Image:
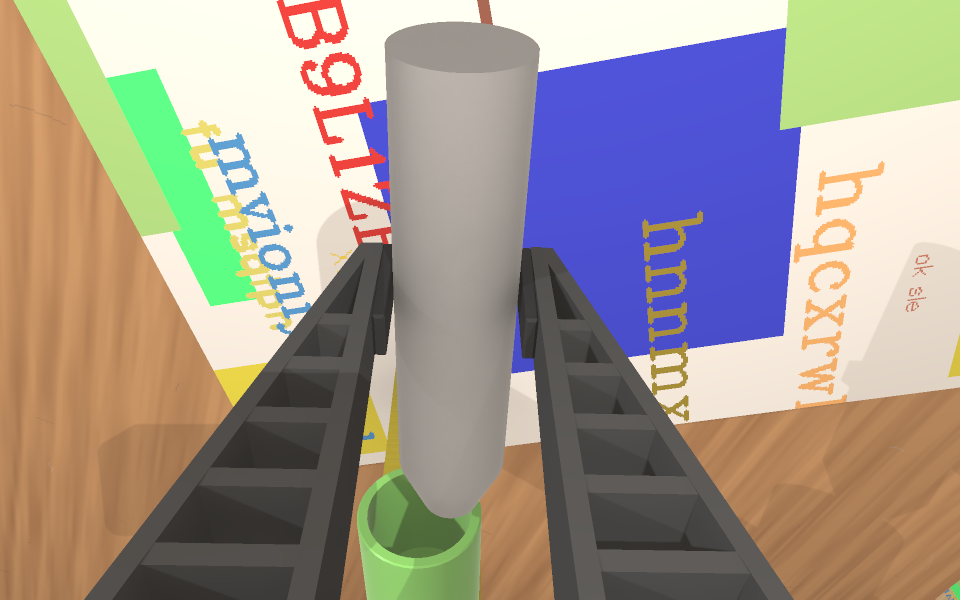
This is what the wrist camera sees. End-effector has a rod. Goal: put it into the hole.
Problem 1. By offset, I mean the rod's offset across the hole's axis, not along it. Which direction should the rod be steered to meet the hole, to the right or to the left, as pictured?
It should be steered to the left.
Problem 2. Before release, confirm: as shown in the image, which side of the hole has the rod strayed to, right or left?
Right
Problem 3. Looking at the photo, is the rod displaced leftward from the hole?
No
